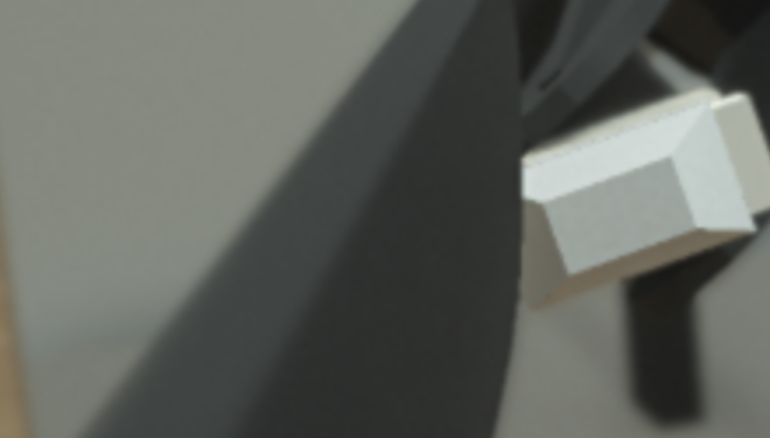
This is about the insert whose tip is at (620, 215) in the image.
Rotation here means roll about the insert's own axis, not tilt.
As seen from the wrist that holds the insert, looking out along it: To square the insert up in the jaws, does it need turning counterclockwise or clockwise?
Clockwise

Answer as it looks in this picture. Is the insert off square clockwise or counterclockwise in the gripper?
Clockwise

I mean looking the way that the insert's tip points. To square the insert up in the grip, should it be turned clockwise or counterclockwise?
Clockwise

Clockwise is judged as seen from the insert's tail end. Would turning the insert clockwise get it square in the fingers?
Yes
